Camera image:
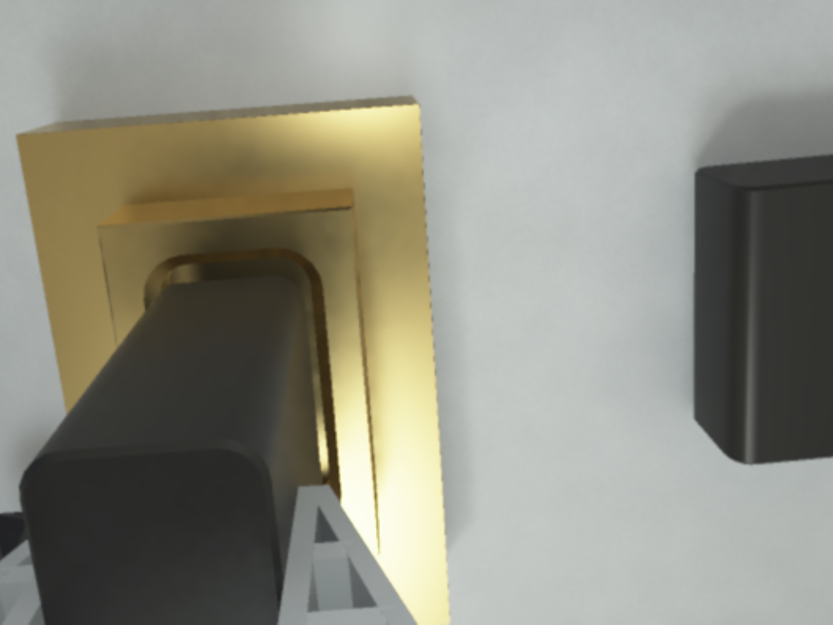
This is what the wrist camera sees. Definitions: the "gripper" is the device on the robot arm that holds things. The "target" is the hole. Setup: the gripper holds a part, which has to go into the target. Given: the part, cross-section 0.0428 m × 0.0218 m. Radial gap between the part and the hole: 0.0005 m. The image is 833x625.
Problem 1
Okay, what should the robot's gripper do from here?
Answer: It's lined up and straight, so guide it straight in.
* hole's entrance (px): (246, 400)
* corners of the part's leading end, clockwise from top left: (154, 287), (298, 276), (324, 532), (191, 543)
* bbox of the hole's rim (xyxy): [152, 258, 332, 531]
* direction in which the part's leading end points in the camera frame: [-0.02, -0.25, 0.97]
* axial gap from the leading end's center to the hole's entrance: 4 mm
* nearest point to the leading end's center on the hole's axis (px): (242, 413)
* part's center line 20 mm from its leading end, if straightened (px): (221, 486)
